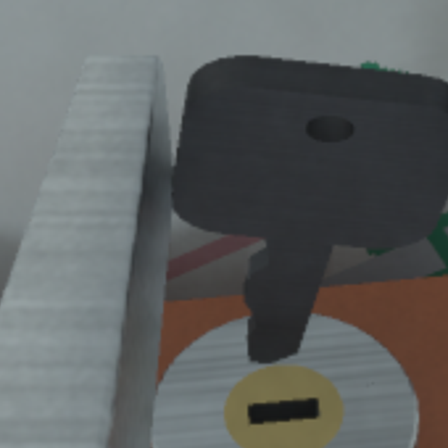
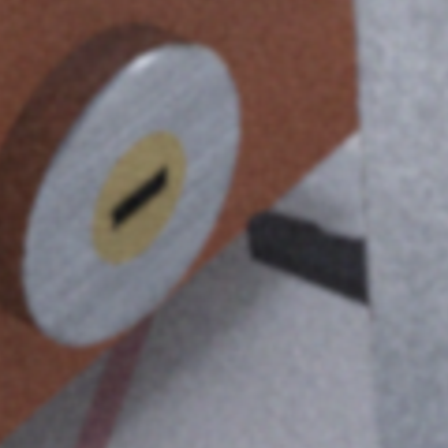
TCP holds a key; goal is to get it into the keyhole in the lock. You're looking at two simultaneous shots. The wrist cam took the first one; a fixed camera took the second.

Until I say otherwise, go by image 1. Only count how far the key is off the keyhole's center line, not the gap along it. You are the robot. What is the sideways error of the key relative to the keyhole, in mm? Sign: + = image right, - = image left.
-2.2 mm
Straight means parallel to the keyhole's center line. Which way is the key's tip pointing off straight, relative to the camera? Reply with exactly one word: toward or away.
away
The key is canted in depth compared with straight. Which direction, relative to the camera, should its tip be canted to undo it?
Toward the camera
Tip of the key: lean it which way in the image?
Right
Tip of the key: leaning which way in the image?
Left
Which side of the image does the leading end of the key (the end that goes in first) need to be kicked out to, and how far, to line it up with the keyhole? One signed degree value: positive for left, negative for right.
-9°
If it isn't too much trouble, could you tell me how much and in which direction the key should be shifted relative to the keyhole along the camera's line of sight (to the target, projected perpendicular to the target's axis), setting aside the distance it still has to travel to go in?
1.5 mm away from the camera
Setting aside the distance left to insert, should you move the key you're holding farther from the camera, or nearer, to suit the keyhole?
Farther
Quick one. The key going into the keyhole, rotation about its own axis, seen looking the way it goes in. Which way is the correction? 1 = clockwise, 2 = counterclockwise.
2
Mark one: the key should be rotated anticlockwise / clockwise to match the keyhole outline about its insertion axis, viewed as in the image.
anticlockwise
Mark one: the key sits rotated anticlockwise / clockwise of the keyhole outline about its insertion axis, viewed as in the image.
clockwise
